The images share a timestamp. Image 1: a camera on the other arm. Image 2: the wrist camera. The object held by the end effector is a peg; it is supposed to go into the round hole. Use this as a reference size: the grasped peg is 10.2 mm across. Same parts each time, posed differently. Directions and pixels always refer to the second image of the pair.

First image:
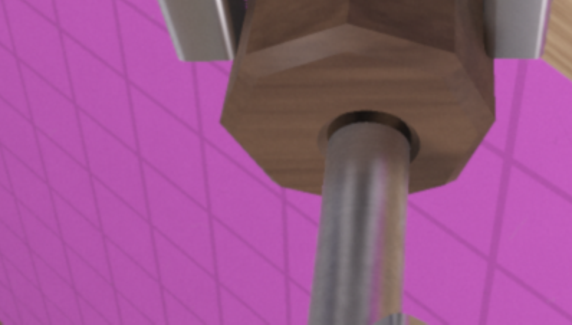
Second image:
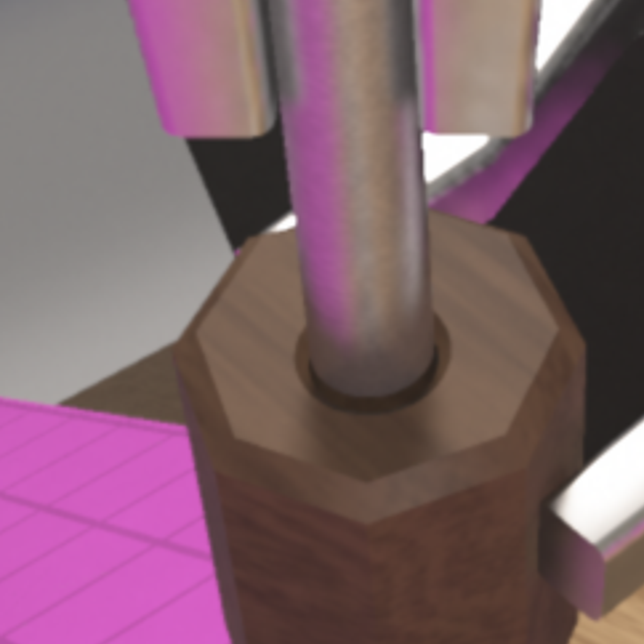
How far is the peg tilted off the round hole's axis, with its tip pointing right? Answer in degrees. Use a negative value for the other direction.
0
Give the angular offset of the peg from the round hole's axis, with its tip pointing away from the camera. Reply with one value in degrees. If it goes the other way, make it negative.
0
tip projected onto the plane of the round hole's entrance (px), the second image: [372, 352]
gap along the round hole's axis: 0.2 mm

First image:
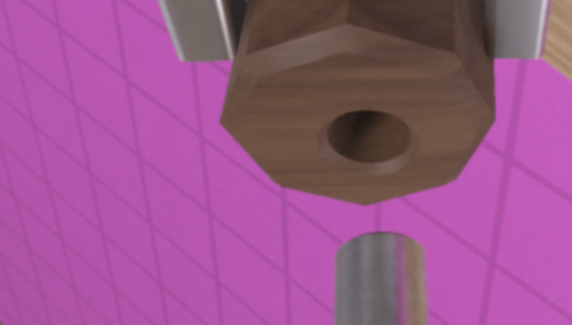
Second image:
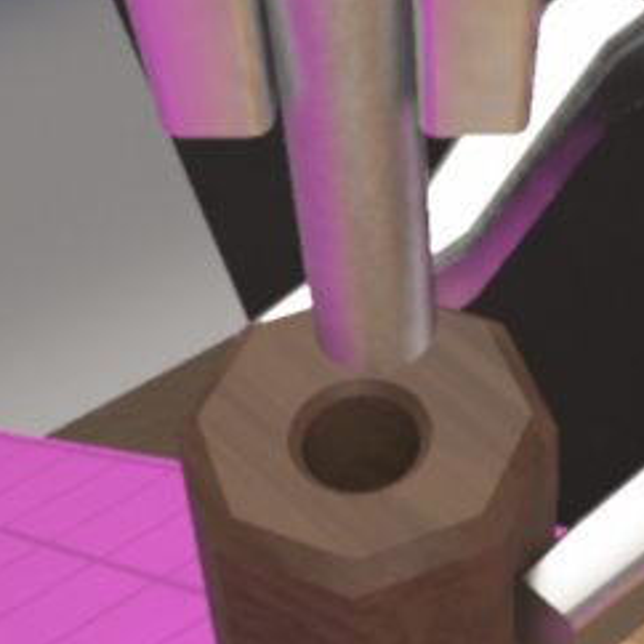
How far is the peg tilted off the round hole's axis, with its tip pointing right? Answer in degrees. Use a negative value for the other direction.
1
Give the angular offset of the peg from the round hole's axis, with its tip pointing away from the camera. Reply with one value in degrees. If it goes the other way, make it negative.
6
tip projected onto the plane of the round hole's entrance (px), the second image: [385, 444]
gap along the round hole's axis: 16.1 mm

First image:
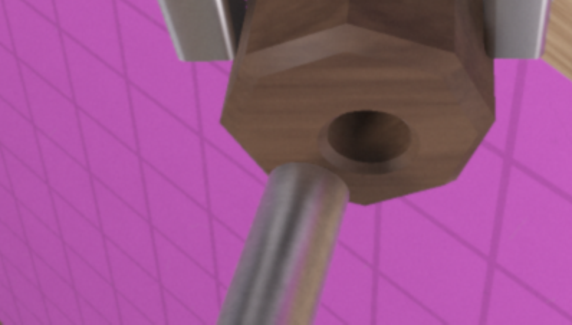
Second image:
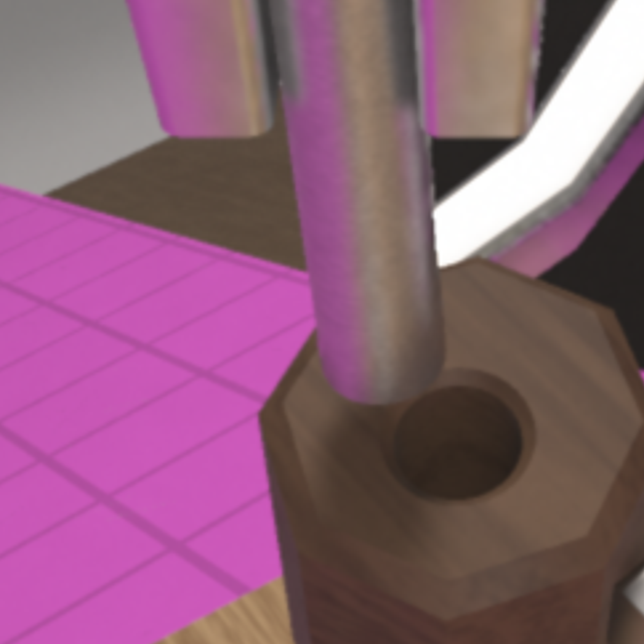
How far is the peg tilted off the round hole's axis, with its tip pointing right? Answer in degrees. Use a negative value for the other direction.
2
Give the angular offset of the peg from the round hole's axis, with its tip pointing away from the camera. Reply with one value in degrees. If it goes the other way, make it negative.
-8
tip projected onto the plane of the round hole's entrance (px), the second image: [386, 392]
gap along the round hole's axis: 5.0 mm

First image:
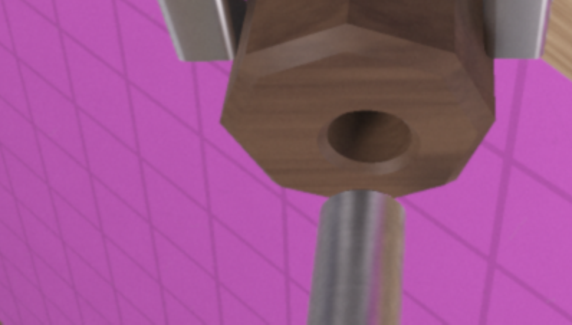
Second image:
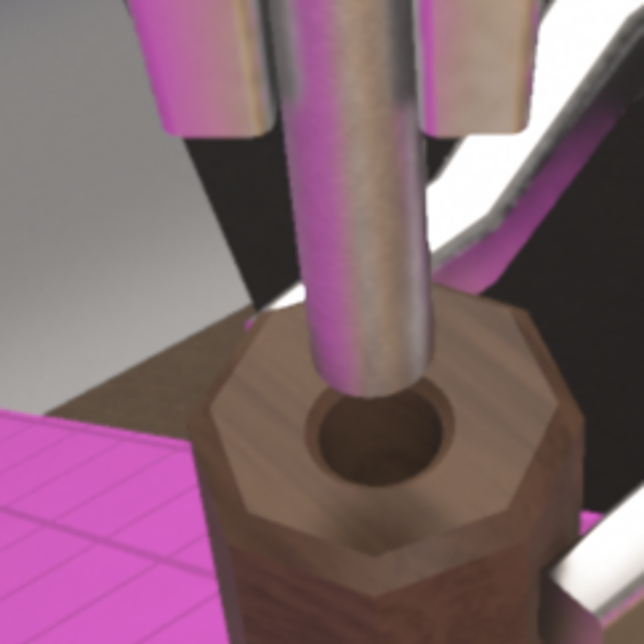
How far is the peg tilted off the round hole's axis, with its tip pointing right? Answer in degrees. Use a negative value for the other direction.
0
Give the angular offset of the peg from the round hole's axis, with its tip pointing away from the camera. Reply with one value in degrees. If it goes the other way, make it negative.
0
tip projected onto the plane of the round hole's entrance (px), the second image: [380, 426]
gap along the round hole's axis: 10.0 mm

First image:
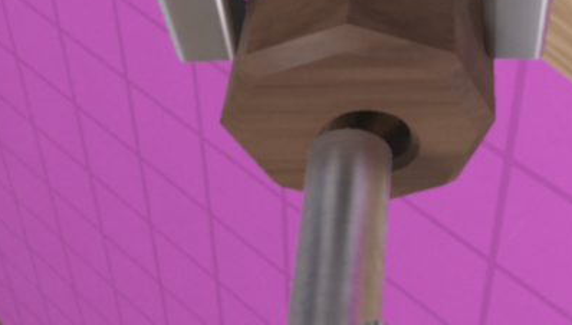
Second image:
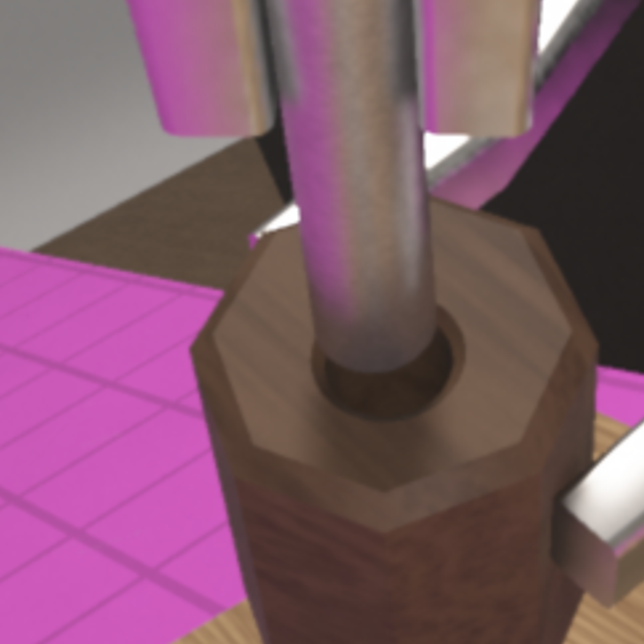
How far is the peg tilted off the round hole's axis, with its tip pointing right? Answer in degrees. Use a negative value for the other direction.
0
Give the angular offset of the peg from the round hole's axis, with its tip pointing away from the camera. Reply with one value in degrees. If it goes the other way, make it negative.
0
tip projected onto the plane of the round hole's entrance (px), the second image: [377, 335]
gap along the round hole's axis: 1.7 mm

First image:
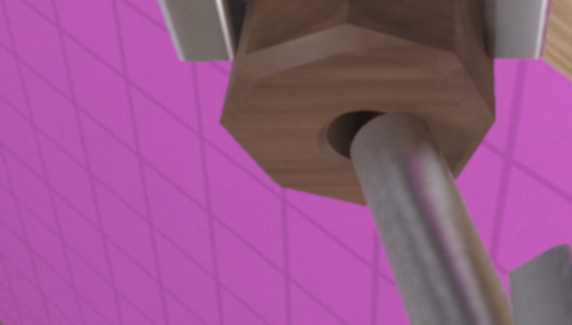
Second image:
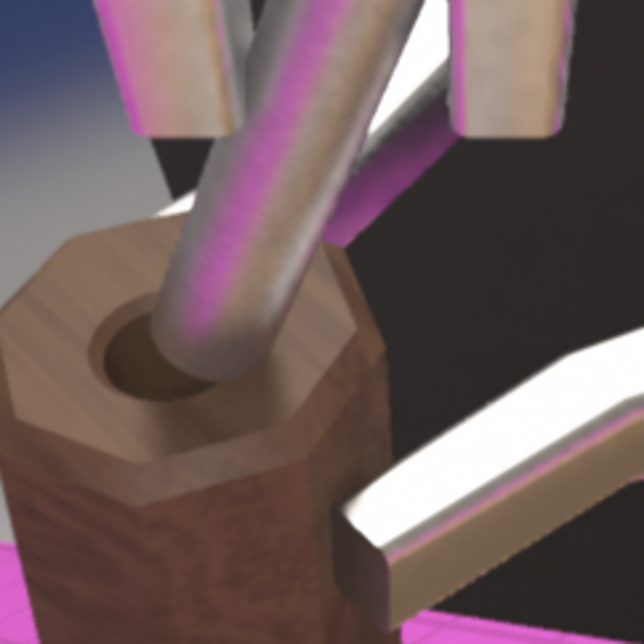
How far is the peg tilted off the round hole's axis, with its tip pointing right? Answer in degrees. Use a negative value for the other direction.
-18
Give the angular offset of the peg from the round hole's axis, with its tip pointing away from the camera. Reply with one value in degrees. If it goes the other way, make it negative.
11
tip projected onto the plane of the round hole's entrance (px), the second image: [212, 348]
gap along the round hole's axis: 1.8 mm
